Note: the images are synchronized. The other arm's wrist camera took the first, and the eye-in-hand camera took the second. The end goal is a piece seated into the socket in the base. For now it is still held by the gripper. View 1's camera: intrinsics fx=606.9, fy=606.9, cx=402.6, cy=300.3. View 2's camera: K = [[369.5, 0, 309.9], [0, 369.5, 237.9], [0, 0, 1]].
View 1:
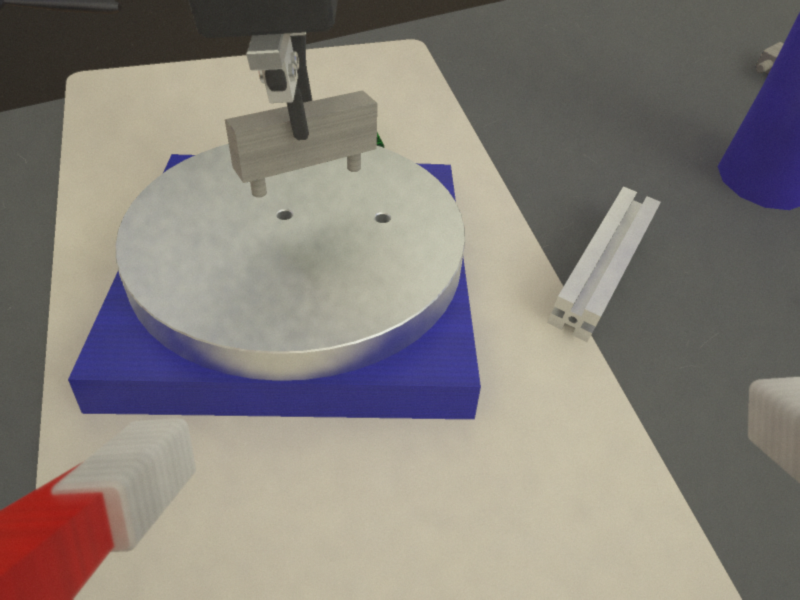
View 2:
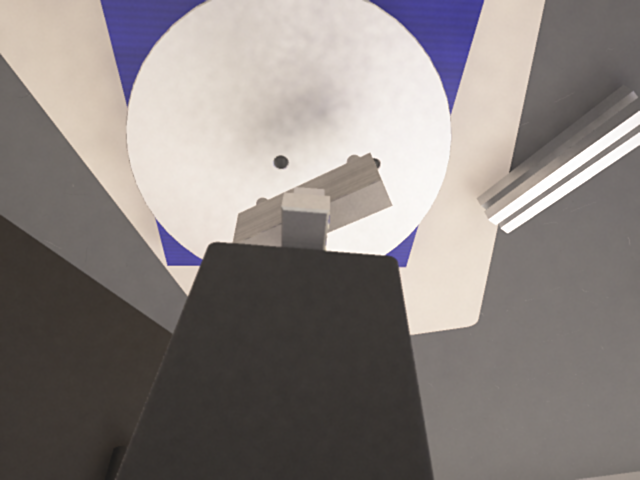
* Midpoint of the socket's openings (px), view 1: (333, 216)
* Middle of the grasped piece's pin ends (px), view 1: (308, 181)
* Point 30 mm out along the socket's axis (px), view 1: (332, 160)
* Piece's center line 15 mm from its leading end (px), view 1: (306, 151)
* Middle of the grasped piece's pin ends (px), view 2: (306, 182)
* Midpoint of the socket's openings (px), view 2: (327, 164)
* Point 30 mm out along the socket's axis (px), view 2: (333, 196)
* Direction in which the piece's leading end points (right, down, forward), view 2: [-0.05, -0.61, 0.79]
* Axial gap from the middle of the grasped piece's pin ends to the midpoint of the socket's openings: 0.0186 m
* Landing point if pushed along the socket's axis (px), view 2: (305, 163)
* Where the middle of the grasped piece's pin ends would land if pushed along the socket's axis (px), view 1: (310, 215)
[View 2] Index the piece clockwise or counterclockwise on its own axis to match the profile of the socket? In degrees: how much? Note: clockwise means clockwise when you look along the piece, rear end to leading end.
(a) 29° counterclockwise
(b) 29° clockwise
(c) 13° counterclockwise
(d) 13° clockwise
b
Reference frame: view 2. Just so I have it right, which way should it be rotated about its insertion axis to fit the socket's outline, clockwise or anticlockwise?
Clockwise
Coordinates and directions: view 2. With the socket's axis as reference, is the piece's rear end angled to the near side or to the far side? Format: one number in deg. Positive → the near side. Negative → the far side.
+1
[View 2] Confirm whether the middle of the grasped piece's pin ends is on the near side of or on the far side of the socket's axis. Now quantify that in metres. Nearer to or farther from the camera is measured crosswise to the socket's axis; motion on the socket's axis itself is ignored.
Near side, 0.0022 m
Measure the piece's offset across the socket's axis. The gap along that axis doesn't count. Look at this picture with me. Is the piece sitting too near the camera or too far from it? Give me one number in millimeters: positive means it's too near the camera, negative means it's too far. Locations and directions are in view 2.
+2.2 mm
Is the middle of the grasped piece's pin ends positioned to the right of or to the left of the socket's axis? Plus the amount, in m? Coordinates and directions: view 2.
Left, 0.0106 m
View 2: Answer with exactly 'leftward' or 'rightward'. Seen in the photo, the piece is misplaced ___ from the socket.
leftward
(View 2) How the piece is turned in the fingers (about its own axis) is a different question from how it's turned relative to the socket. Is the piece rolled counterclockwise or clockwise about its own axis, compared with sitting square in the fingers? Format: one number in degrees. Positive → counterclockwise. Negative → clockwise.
+29
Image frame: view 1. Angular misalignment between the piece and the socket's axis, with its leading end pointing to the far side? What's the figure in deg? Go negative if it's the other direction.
-1
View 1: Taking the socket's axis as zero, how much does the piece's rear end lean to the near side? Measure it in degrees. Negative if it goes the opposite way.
-1
